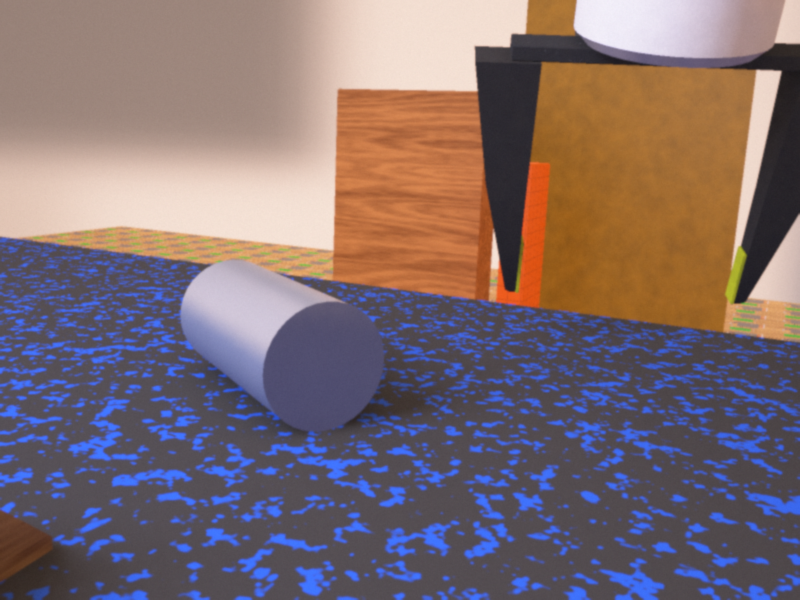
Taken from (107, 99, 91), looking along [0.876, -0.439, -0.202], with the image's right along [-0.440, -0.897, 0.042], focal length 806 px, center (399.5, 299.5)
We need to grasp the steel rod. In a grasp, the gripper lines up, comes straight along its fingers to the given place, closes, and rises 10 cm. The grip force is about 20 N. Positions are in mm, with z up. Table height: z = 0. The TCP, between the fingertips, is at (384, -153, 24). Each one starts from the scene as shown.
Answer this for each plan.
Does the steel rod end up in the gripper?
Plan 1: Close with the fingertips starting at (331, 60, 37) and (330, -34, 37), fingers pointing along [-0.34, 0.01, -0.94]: No.
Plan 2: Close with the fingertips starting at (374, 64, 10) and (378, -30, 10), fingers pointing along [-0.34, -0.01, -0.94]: Yes.
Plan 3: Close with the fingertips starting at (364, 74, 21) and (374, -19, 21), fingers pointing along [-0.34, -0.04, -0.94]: Yes.
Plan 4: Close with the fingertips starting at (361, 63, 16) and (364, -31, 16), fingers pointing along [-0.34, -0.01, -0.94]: Yes.
